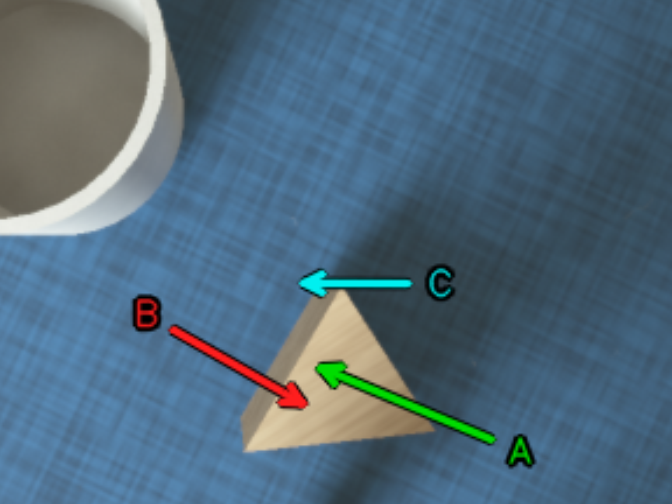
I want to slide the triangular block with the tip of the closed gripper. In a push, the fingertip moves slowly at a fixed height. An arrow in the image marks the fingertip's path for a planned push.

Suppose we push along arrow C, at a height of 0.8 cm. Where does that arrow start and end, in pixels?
From (408, 283) to (304, 283)

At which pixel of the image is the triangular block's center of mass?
(330, 376)

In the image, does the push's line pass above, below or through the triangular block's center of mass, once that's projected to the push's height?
Above it

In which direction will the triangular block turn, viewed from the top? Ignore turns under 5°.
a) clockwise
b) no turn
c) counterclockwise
c
